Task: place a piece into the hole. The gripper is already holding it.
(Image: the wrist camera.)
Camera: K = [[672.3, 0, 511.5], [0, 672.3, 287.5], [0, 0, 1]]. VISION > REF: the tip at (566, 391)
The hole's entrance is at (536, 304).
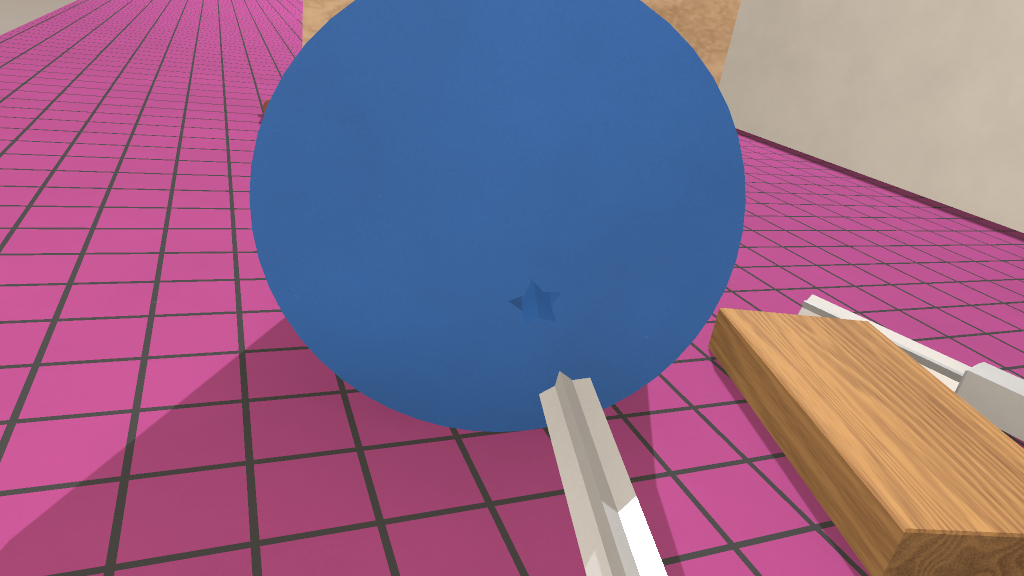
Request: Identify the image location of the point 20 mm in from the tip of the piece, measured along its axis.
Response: (588, 459)
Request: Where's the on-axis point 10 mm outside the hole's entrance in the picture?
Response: (538, 323)
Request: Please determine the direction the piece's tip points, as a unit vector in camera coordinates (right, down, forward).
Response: [-0.12, -0.45, 0.88]
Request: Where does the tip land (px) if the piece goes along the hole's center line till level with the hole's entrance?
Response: (552, 309)
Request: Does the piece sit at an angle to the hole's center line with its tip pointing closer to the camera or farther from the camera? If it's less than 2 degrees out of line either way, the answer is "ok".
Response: closer
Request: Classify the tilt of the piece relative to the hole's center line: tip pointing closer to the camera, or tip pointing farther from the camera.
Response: closer
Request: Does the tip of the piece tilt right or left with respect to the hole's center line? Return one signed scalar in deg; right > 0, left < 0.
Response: -5
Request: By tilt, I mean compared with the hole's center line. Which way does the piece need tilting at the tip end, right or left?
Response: Right
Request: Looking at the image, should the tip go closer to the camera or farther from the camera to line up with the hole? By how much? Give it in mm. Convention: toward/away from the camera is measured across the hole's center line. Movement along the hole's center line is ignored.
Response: 2 mm closer
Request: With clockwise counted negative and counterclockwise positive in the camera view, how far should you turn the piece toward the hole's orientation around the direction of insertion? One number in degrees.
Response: -8°
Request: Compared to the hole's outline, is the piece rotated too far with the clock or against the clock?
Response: against
